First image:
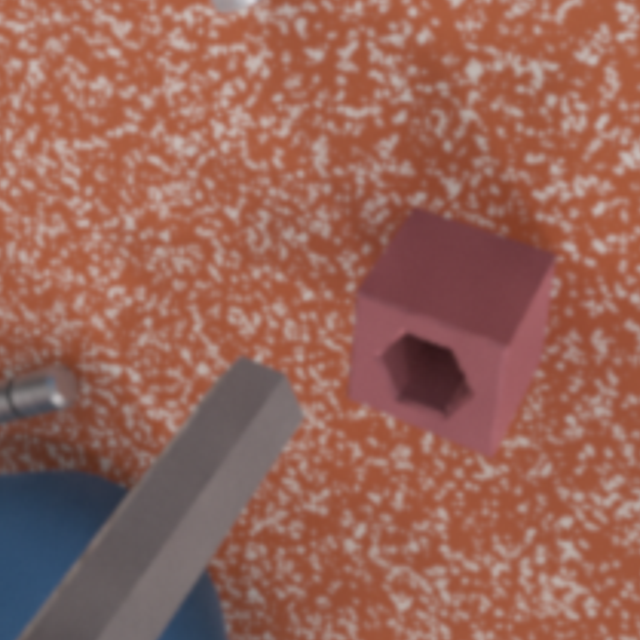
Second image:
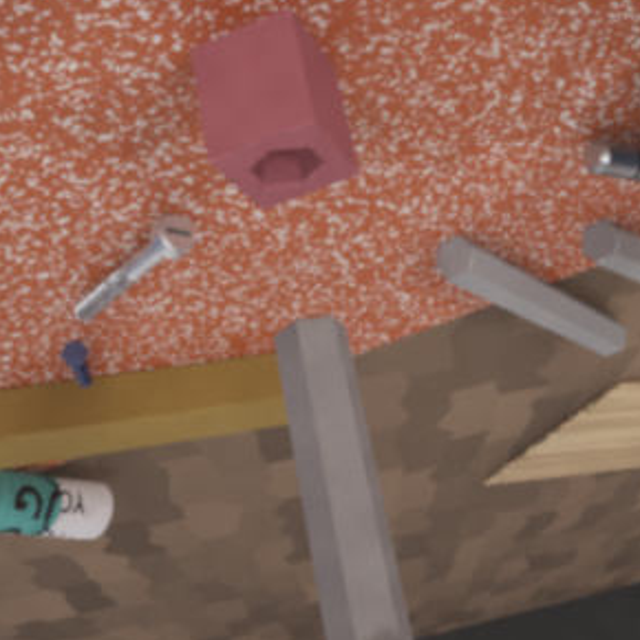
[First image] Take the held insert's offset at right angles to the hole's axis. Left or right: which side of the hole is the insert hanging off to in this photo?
left
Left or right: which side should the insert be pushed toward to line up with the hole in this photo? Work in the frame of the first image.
right
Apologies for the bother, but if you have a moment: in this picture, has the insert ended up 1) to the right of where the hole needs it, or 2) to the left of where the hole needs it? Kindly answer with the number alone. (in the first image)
2
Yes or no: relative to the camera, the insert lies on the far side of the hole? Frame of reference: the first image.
No
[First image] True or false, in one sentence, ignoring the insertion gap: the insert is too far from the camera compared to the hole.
False, it is not too far from the camera.
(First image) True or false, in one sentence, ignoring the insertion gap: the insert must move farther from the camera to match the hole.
True, it must move farther from the camera.
